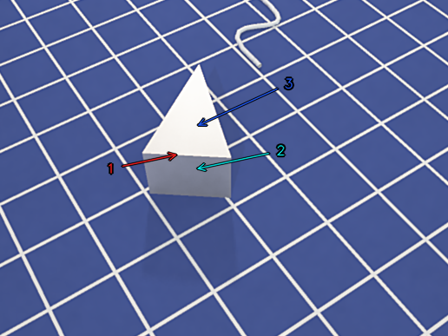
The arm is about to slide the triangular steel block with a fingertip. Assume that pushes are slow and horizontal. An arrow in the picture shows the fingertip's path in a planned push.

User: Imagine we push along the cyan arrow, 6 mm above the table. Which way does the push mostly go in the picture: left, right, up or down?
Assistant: left

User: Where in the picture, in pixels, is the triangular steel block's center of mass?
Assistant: (192, 144)

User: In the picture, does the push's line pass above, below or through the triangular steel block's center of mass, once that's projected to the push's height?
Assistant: Below it

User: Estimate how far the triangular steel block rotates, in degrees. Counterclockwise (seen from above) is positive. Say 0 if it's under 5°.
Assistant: -40
